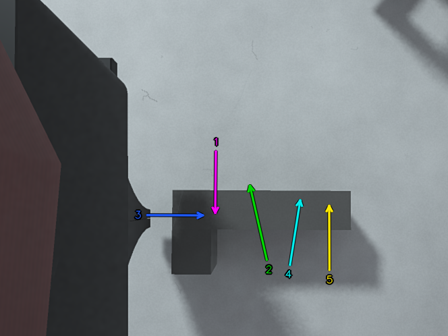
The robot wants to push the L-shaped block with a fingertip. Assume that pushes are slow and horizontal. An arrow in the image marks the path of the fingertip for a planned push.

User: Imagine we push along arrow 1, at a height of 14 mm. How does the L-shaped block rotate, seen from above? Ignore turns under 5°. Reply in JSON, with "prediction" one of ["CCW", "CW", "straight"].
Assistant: {"prediction": "CCW"}
